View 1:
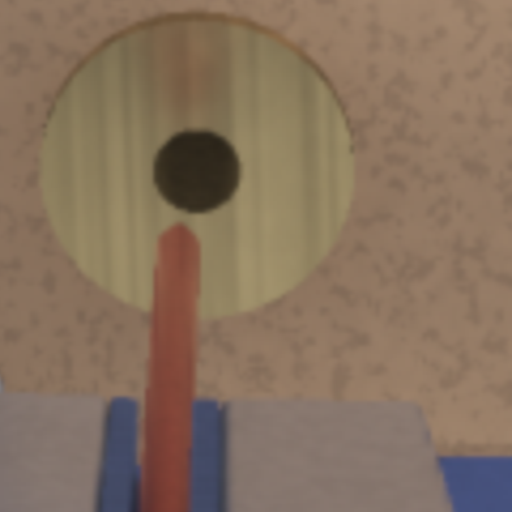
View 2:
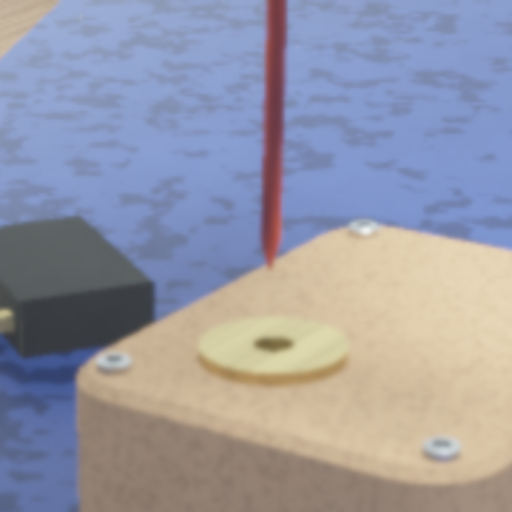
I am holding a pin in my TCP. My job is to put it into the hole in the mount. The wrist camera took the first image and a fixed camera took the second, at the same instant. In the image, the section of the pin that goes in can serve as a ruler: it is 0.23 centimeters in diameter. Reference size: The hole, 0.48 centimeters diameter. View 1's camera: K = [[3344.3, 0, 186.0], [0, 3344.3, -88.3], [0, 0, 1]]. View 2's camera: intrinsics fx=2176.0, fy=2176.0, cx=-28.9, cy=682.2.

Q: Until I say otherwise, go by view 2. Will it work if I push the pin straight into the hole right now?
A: Yes. It's lined up and straight, so slide it straight in.
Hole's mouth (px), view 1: [197, 171]
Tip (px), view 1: [179, 225]
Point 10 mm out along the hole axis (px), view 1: [194, 235]
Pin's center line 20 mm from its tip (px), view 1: [172, 373]
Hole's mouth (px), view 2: [273, 344]
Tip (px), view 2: [269, 270]
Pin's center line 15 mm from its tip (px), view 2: [273, 137]
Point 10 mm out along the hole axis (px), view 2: [275, 259]
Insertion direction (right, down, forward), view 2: [0.04, 0.86, 0.51]
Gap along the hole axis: 0.9 cm
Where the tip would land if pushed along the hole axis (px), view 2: [267, 342]
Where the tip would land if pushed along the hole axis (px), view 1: [182, 170]
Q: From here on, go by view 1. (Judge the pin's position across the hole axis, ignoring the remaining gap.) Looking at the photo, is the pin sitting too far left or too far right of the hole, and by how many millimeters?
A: Too far left, 1 mm
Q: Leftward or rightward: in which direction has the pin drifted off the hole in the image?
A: Leftward
